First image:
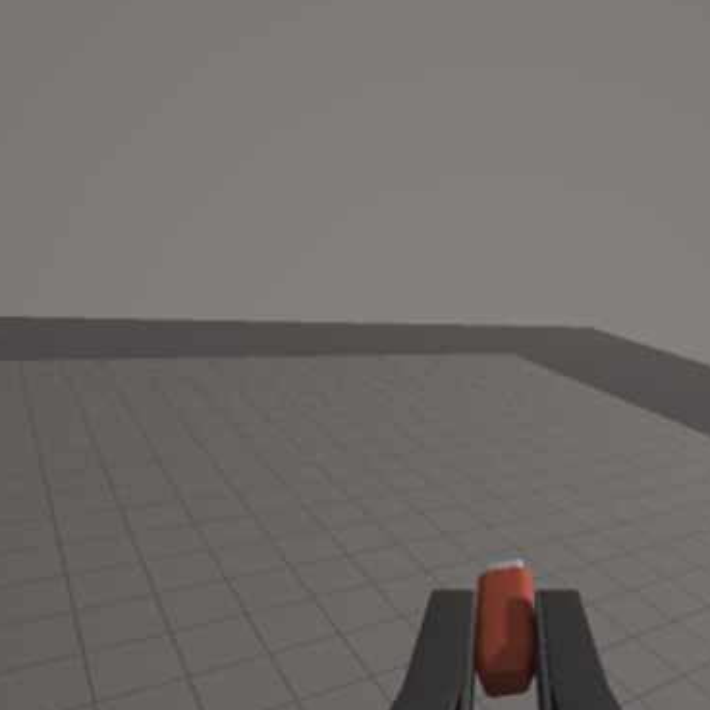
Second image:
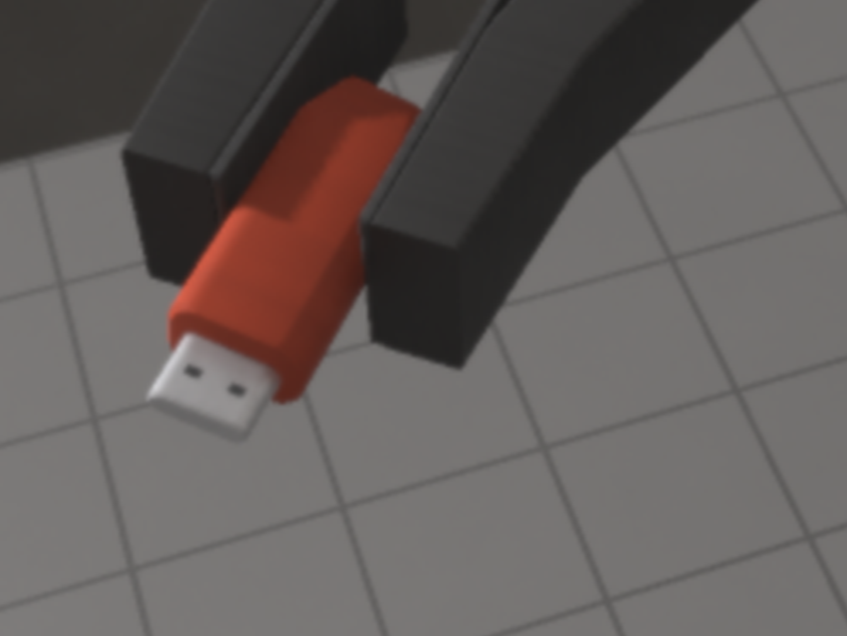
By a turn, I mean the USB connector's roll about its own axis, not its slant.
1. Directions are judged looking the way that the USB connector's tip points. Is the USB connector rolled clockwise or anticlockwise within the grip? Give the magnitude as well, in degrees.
Anticlockwise, 11 degrees
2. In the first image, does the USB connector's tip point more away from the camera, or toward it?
Away
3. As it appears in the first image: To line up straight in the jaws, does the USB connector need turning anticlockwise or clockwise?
Clockwise
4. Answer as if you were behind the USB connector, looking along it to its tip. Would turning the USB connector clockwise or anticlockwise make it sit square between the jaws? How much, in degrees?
Clockwise, 11 degrees
